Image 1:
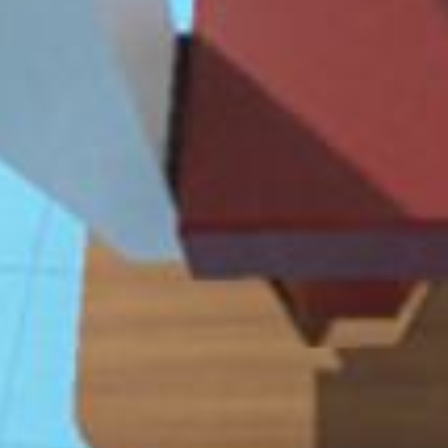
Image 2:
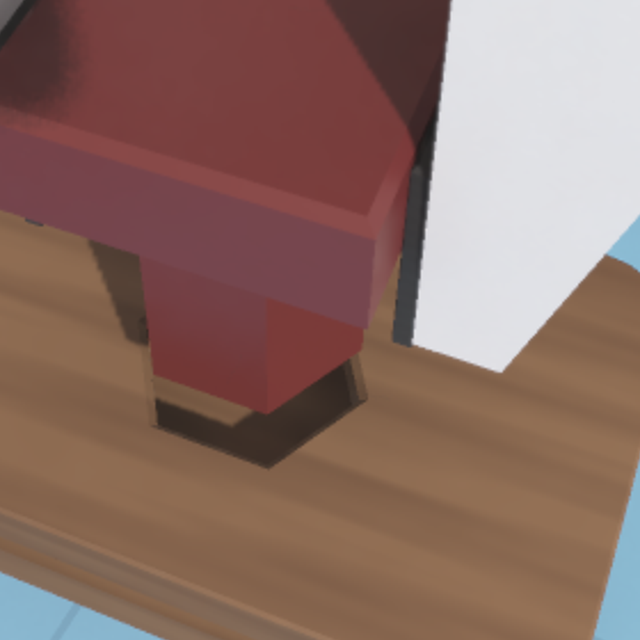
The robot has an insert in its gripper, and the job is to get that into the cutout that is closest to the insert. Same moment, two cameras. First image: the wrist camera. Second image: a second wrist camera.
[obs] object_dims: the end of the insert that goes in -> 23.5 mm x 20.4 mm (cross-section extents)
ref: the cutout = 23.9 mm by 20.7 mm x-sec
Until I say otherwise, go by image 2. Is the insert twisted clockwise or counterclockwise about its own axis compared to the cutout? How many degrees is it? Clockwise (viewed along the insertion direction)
0 deg
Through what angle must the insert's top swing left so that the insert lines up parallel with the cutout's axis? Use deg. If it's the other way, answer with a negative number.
0
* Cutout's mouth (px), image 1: [352, 276]
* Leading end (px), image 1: [351, 250]
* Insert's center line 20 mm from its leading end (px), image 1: [350, 179]
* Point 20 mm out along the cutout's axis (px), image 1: [351, 213]
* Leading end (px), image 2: [249, 312]
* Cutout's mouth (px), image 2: [250, 358]
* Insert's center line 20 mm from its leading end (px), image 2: [246, 183]
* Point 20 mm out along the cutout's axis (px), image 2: [247, 241]
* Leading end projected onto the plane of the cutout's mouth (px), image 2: [250, 359]
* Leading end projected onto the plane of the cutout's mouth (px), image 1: [351, 275]
